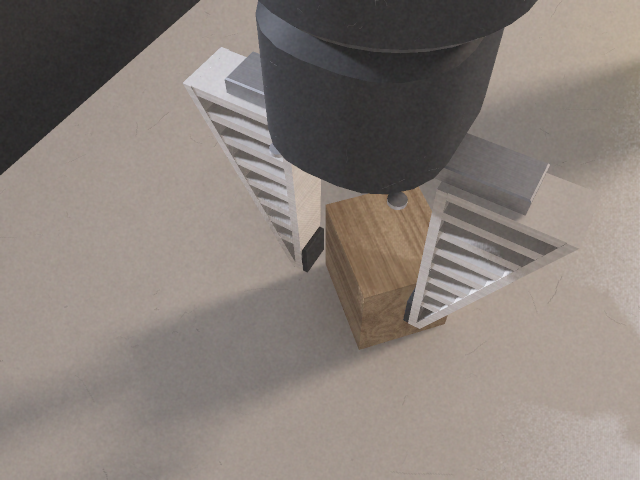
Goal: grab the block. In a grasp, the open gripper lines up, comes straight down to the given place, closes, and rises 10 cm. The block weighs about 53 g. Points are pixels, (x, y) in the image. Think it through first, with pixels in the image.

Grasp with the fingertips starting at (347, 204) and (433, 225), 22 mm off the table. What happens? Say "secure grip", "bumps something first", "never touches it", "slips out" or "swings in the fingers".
Way in: clear.
The fingers overlap it by 24 mm from their tips.
They meet a corner or a slope.
That's too steep for friction to hold.
Answer: slips out
